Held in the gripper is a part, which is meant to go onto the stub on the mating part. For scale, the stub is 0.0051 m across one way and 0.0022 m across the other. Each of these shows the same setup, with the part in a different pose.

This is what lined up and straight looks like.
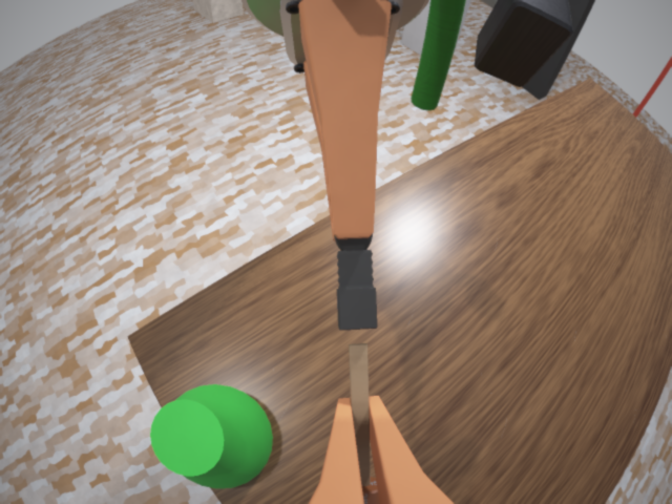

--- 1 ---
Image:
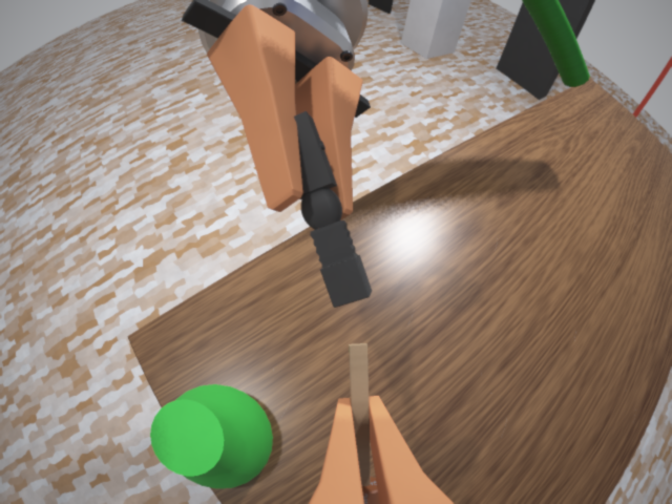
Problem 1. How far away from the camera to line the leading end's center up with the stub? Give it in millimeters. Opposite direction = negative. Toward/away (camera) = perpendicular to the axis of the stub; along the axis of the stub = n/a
1.0

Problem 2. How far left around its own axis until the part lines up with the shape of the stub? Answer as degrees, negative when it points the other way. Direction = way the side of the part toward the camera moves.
-15

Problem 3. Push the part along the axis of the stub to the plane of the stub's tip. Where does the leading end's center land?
[355, 345]

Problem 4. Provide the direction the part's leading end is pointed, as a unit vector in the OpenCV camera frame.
[0.33, 0.94, 0.02]

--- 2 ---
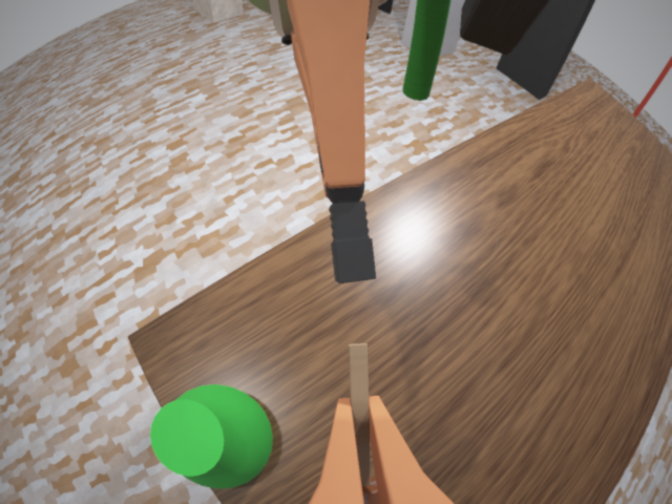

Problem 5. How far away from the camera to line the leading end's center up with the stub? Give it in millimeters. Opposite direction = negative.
0.0

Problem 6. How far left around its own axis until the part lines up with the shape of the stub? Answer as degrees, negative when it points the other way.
6

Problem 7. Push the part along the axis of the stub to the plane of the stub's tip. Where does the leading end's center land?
[357, 344]

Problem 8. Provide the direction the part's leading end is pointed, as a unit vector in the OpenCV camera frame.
[0.11, 0.99, 0.03]

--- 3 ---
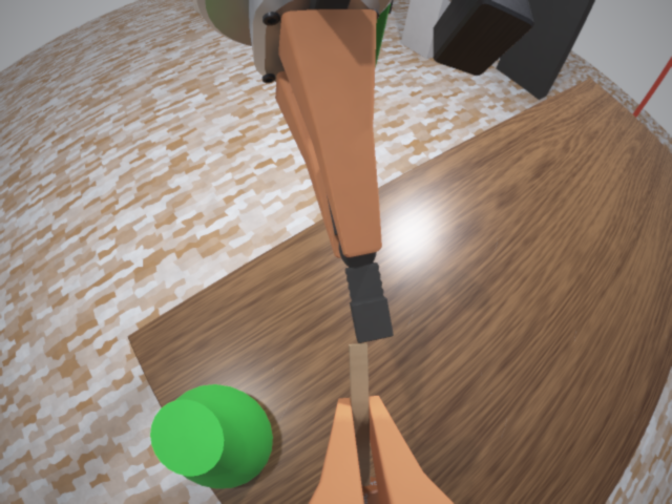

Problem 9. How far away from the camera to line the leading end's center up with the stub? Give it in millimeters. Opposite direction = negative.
-4.4

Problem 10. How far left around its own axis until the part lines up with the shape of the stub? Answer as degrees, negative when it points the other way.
-1

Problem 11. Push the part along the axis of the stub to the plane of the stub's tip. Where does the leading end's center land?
[374, 340]

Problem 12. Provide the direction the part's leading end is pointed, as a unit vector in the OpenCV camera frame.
[0.19, 0.98, 0.00]

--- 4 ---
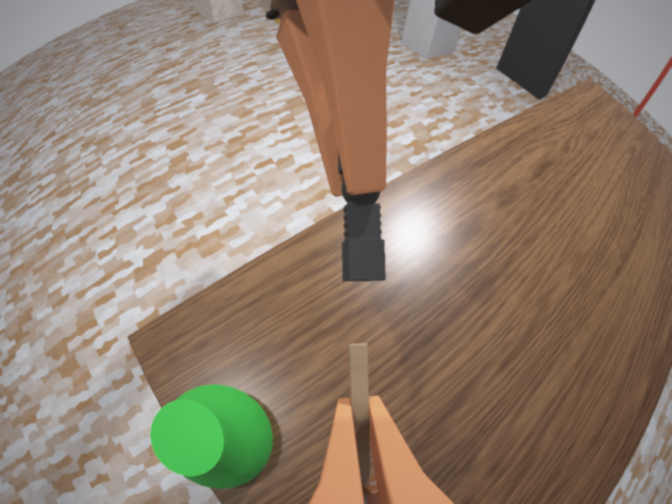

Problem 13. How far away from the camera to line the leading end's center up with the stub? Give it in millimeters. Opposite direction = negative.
1.2

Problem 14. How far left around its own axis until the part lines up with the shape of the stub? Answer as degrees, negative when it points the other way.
10

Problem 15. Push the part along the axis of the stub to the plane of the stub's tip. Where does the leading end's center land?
[366, 345]

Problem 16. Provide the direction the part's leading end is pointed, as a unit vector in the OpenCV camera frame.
[0.02, 1.00, -0.10]

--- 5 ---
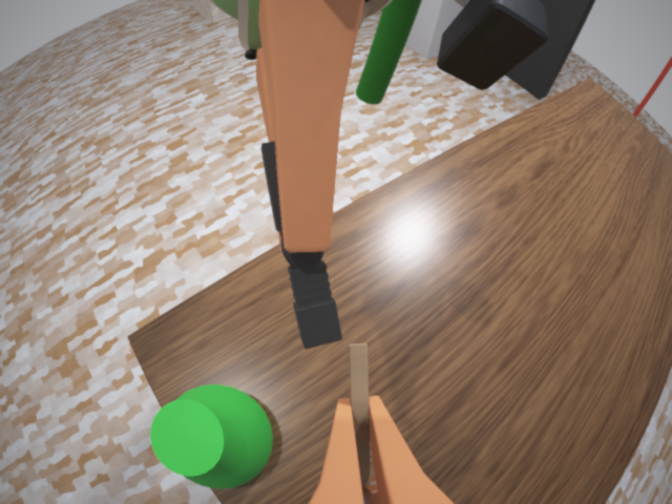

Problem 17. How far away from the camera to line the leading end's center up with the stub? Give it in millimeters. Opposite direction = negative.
2.2

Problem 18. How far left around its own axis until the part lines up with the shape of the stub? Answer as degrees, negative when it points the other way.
11

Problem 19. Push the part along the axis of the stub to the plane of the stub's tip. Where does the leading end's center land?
[321, 347]

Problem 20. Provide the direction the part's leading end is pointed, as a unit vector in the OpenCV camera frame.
[0.17, 0.97, 0.19]

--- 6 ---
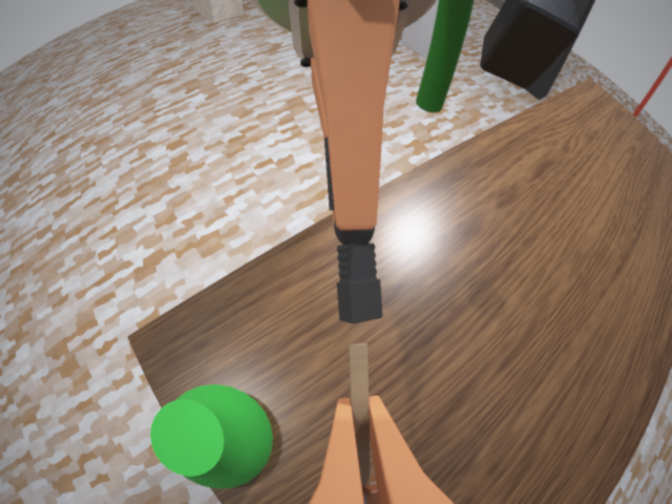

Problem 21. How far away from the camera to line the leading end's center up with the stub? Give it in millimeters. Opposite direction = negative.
-2.3

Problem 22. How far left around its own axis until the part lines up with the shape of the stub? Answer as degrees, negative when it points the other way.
28

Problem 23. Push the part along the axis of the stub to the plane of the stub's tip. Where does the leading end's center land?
[361, 342]

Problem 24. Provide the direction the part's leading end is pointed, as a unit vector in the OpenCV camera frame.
[0.07, 1.00, 0.00]

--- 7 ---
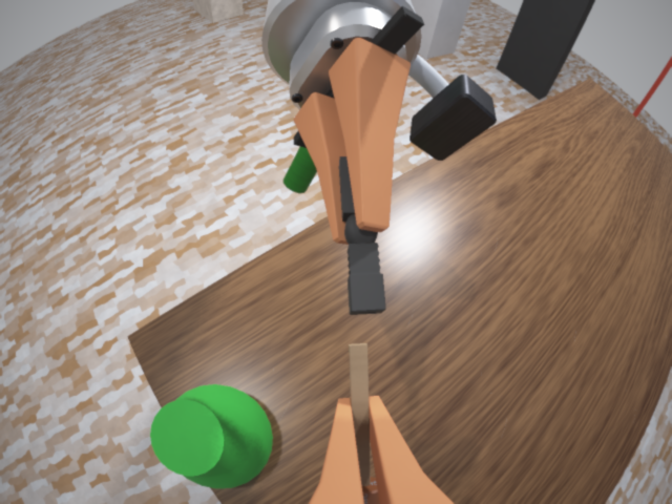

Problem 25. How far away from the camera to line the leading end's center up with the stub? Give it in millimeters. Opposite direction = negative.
-8.4

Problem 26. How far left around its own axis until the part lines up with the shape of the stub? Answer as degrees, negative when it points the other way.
1

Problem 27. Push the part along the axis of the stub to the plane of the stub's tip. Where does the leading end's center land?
[368, 338]

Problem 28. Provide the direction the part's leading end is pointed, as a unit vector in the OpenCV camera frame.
[0.05, 0.95, -0.31]
